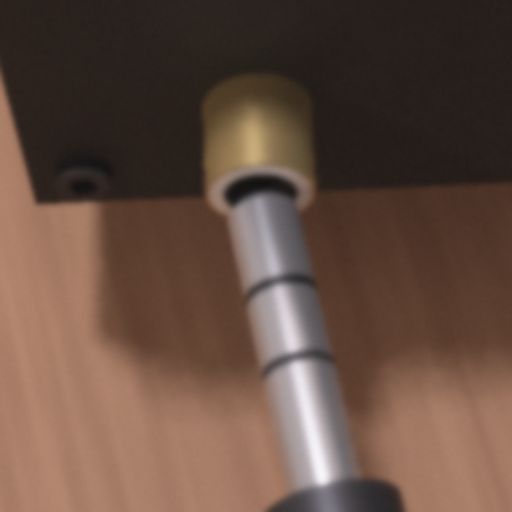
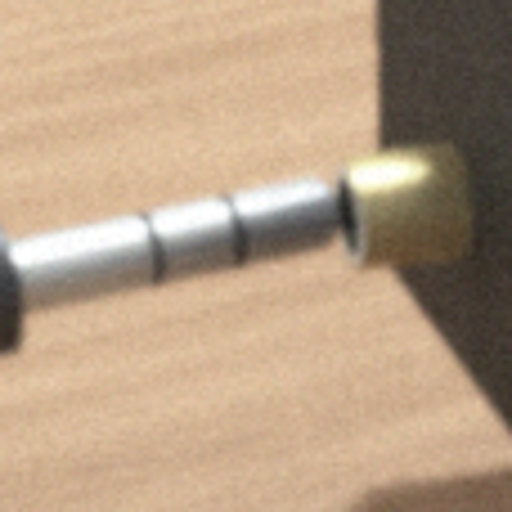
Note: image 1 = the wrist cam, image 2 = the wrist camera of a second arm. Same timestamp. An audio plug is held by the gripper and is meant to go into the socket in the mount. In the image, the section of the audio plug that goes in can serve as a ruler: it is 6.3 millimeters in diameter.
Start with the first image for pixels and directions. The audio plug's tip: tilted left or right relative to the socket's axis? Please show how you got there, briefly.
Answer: Tip at (260, 206)
20 mm back along its center line: (306, 403)
If it were straight, that would be at (268, 408)
The difference has a component of 38.1 px right
At about 11.78 px/mm, that's 38.1 / 11.78 = 3.2 mm
Its tail end leans asin(3.2 / 20) = 9° that way, so its tip points left
Answer: Left
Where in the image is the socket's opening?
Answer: (260, 193)
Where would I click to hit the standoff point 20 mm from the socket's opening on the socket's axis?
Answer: (268, 393)
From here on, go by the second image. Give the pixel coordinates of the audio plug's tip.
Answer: (328, 210)
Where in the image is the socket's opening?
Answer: (348, 215)
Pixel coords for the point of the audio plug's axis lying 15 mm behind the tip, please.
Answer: (167, 246)
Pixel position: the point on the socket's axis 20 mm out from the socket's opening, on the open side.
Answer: (121, 248)
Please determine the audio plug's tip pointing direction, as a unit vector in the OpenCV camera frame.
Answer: [0.93, -0.22, 0.29]
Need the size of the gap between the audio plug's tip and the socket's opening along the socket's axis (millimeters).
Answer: 1.8
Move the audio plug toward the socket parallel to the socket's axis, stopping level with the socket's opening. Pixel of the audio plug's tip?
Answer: (348, 208)
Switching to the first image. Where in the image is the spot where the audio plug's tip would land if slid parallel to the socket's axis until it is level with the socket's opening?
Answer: (260, 189)
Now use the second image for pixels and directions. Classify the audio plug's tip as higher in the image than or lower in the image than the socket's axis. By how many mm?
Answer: 0.6 mm higher
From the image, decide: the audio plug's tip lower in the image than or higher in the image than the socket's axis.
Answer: Higher
